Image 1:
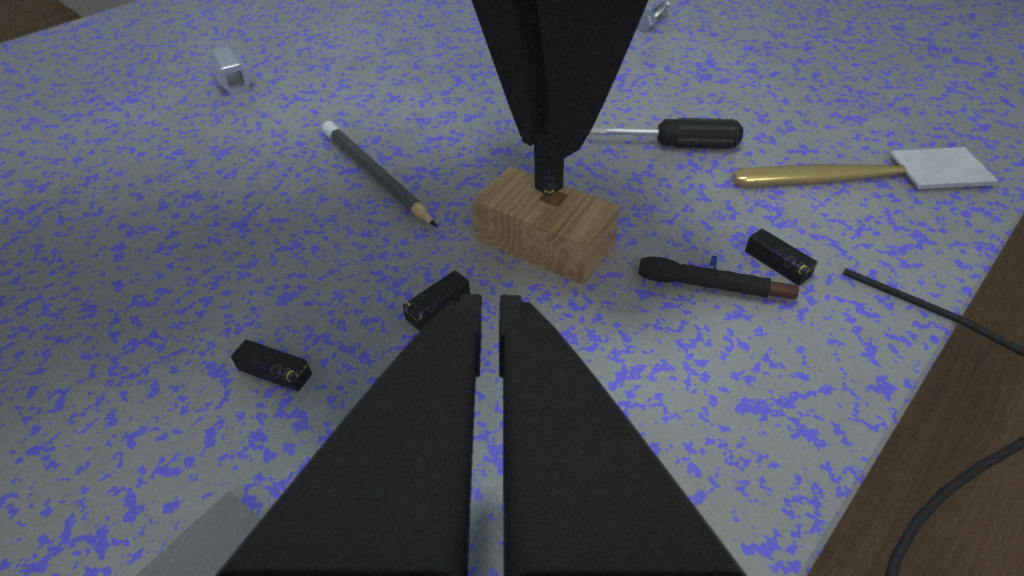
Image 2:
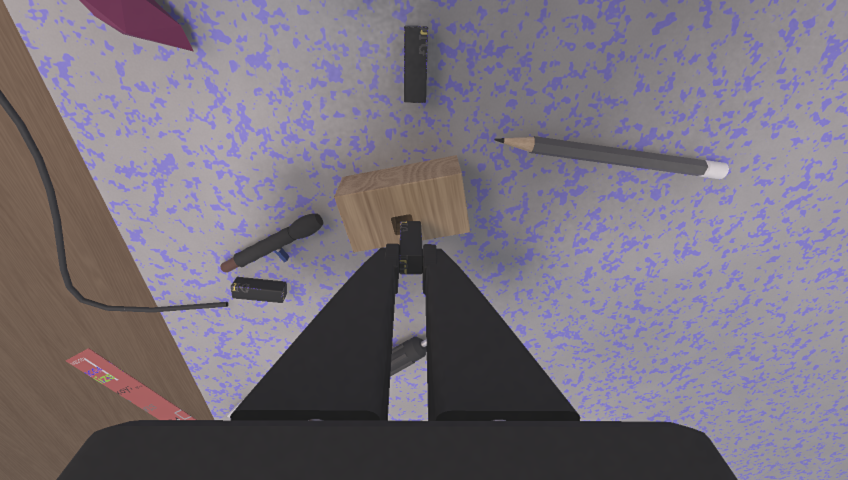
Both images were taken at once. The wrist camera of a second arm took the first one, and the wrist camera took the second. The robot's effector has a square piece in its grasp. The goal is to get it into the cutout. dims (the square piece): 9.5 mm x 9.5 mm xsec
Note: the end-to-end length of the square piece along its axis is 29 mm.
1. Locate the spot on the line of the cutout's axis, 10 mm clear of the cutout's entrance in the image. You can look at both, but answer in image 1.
[554, 179]

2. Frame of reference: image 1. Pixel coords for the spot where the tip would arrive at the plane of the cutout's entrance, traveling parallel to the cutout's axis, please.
[549, 193]

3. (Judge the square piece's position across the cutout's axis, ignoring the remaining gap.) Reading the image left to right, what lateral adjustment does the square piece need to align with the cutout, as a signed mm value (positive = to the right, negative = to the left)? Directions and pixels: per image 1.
+2 mm

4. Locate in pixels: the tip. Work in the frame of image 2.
[410, 229]

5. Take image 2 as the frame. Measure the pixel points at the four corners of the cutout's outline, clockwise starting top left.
[390, 217], [411, 213], [415, 232], [395, 235]

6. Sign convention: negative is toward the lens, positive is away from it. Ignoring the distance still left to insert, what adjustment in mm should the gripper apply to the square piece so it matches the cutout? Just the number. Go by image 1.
-3

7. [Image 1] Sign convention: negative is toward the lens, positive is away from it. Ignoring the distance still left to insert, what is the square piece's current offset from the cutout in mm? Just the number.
3

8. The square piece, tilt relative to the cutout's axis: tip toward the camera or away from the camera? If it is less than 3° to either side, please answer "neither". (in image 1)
neither

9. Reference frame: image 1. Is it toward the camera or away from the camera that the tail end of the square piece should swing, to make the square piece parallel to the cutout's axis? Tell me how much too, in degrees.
0°

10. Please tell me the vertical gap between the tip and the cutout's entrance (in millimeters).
3 mm

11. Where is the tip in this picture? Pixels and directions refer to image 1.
[549, 187]

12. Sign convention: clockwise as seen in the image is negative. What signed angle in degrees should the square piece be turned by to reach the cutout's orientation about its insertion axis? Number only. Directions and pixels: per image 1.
13

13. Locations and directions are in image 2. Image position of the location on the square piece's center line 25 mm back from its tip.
[410, 260]

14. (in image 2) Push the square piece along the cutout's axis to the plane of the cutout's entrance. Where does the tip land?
[410, 226]

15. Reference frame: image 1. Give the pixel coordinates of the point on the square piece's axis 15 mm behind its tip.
[549, 159]

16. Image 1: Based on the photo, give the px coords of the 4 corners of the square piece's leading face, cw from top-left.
[534, 188], [548, 178], [564, 187], [549, 197]

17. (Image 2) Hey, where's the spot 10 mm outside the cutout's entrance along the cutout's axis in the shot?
[402, 235]

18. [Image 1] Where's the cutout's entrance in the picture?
[553, 197]

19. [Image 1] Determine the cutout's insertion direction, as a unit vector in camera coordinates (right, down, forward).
[0.03, 0.70, 0.72]

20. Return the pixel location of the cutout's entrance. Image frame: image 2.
[403, 224]

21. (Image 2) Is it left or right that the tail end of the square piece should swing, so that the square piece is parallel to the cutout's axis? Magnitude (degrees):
left, 1°
